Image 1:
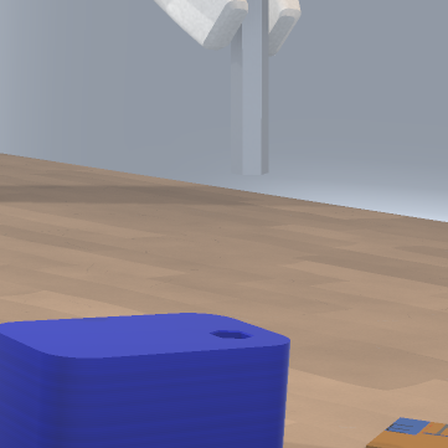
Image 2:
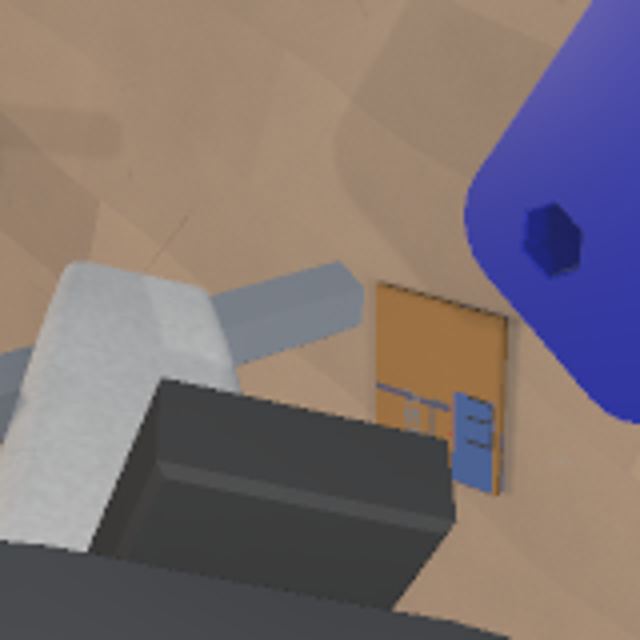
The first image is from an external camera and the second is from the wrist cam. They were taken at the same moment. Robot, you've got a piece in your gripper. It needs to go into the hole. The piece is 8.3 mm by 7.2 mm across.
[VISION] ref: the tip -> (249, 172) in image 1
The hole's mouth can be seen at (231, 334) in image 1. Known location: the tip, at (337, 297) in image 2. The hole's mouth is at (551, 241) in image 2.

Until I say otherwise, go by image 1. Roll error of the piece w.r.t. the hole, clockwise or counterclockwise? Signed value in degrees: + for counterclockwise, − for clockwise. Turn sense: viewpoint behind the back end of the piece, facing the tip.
4

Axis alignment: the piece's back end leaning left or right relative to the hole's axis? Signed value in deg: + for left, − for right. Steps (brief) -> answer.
Tip at (249, 172)
30 mm back along its center line: (249, 34)
If it were straight, that would be at (258, 34)
The difference has a component of 9.1 px left
At about 4.64 px/mm, that's 9.1 / 4.64 = 2.0 mm
Its back end leans asin(2.0 / 30) = 4° that way, so its tip points right
Final answer: 4

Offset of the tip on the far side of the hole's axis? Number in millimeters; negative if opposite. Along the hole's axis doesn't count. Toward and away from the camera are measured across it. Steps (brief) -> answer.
Image 1: tip at (249, 172), hole at (231, 334)
Image 2: tip at (337, 297), hole at (551, 241)
Let g be the gap along the axis, d the offset away from image 1's camera, and s the offset to the right in image 1
s ≈ 1.8 mm
In image 1 it looks 35.7 mm out along the axis: 0.98 g + 0.19 d = 35.7
In image 2 it looks -2.4 mm across the axis (down is positive): 0.99 d - 0.13 s = -2.4
Solving: g = 36.9 mm, d = -2.2 mm
Final answer: -2.2

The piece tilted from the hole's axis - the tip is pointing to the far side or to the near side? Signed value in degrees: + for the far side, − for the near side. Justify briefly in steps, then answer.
If it were straight, the piece would be seen about 85° from end-on
It's seen about 83° from end-on
Its back end leans 85 - 83 = 2° to the near side, so its tip points to the far side
Final answer: 2

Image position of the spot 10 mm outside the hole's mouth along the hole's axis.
(234, 290)

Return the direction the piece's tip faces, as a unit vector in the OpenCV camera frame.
[-0.01, 0.97, 0.23]

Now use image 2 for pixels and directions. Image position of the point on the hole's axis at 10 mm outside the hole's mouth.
(503, 259)

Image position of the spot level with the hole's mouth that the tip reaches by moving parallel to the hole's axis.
(535, 226)

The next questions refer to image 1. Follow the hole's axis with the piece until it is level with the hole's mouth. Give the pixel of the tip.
(239, 336)

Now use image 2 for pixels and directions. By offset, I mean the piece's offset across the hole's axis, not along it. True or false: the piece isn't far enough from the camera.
False

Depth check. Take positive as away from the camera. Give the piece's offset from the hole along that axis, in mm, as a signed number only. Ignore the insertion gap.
+1.5
